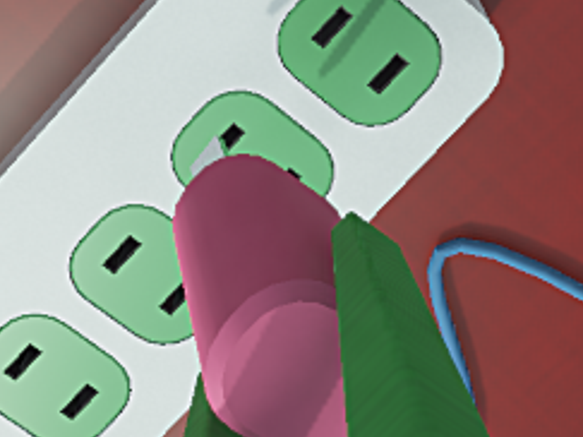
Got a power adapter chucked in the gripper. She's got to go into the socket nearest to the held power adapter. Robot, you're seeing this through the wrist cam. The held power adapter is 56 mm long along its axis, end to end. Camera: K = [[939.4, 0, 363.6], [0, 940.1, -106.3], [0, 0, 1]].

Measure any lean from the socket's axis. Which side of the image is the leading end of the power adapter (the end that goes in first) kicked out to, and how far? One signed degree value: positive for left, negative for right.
13°
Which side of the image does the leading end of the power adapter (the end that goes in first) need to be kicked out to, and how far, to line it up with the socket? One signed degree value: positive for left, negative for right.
-13°
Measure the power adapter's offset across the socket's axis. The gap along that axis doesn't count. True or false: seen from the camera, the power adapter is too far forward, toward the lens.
True
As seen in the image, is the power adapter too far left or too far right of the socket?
Too far left
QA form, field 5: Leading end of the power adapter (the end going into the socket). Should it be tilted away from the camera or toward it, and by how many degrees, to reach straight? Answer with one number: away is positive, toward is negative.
-7°
